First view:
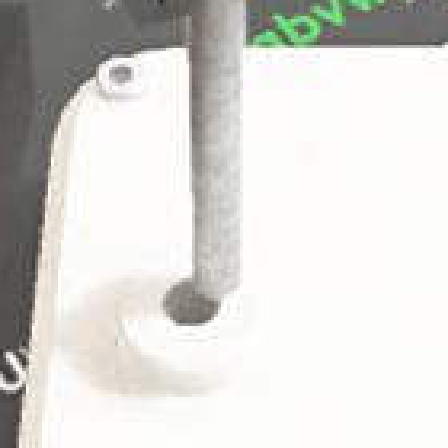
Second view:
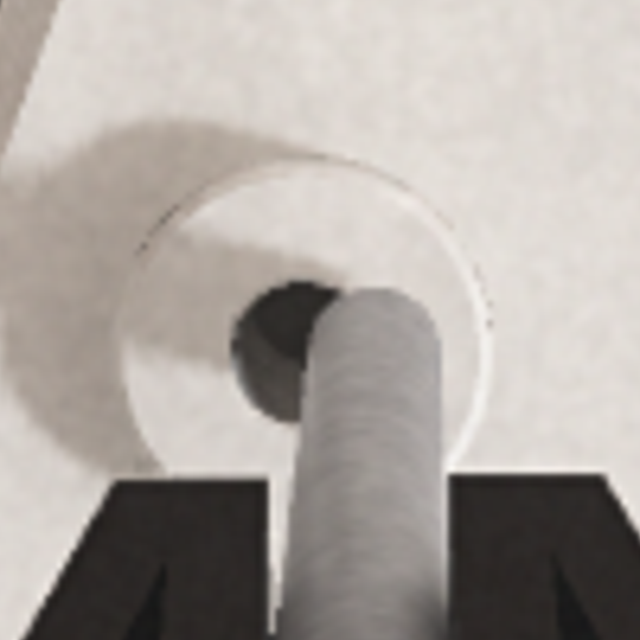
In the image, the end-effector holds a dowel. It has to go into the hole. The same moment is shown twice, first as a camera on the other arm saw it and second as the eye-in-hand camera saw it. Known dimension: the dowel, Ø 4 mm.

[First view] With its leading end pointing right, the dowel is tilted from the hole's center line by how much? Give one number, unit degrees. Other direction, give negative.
-1

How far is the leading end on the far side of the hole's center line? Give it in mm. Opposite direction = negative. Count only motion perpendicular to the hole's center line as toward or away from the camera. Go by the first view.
0.8

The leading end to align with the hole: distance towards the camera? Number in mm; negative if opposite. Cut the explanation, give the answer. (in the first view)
0.8

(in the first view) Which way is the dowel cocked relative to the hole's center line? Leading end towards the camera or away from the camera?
away

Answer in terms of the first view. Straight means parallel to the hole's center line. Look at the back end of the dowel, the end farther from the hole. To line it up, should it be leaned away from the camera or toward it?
Away
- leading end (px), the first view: (217, 275)
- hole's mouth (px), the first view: (191, 302)
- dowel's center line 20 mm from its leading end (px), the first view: (216, 128)
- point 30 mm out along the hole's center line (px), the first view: (176, 54)
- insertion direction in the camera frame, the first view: [-0.05, 0.75, 0.66]
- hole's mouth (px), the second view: (302, 354)
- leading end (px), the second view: (374, 352)
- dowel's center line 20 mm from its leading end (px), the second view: (369, 487)
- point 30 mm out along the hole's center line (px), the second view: (270, 487)
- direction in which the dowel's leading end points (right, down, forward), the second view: [-0.04, -0.06, 1.00]
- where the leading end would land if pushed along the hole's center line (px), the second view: (375, 345)
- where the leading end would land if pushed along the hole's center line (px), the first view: (218, 291)
